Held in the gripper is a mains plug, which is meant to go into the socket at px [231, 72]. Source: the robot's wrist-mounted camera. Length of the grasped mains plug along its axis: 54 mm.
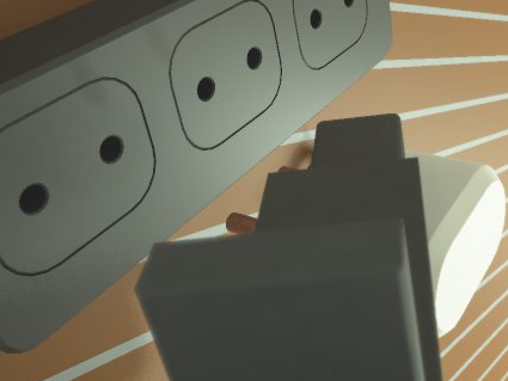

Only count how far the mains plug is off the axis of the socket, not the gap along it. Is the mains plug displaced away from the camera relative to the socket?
No
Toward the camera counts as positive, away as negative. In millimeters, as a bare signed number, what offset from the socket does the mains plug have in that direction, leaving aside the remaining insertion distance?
4.1
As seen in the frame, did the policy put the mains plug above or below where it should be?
Below
